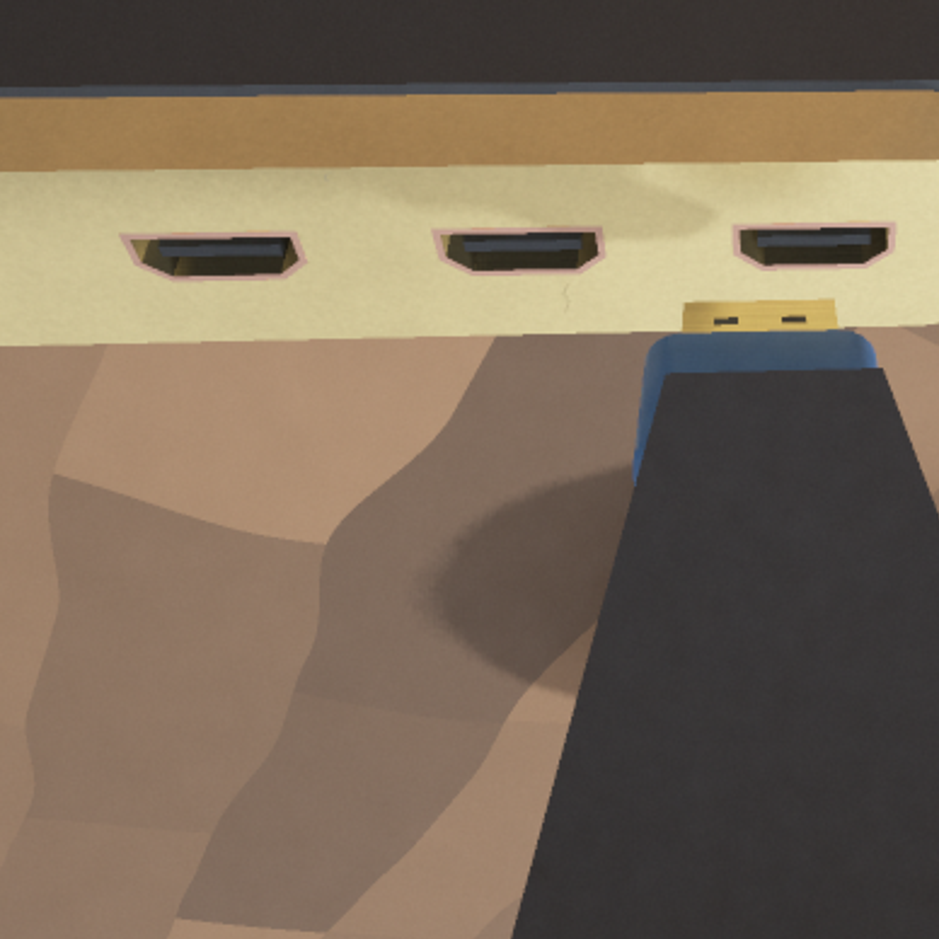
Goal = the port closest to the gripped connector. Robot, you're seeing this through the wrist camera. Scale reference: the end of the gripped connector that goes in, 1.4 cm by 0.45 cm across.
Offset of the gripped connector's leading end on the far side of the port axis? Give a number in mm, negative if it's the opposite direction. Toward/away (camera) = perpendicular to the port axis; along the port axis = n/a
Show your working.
Tip at (759, 320), port at (814, 246)
Gap along the axis ≈ 9.9 mm
Pushed straight in, it lands at (757, 245)
Its miss has a component of 3.6 px towards the camera
Scale that way ≈ 7.11 px/mm
Offset = 3.6 / 7.11 = 0.5 mm
So: -0.5
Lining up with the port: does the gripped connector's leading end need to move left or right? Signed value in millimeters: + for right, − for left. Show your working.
Tip at (759, 320), port at (814, 246)
Gap along the axis ≈ 9.9 mm
Pushed straight in, it lands at (757, 245)
Its miss has a component of 56.6 px left
Scale that way ≈ 10.13 px/mm
Offset = 56.6 / 10.13 = 5.6 mm
So: +5.6
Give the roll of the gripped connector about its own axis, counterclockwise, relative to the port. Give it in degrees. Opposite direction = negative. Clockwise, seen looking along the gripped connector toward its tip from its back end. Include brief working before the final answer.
Across its tip, its midline runs from (684, 322) to (834, 319)
Matched to the port, that would run from (684, 322) to (834, 319)
So it's rolled about 0°
So: 0
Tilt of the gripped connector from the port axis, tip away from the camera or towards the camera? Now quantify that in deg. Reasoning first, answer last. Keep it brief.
If it were straight, the gripped connector would be seen about 49° from end-on
It's seen about 28° from end-on
Its back end leans 49 - 28 = 21° towards the camera, so its tip points away from the camera
So: away, 21 deg
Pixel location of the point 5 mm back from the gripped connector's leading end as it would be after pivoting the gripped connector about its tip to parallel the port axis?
(761, 361)
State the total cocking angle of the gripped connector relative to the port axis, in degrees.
21 deg
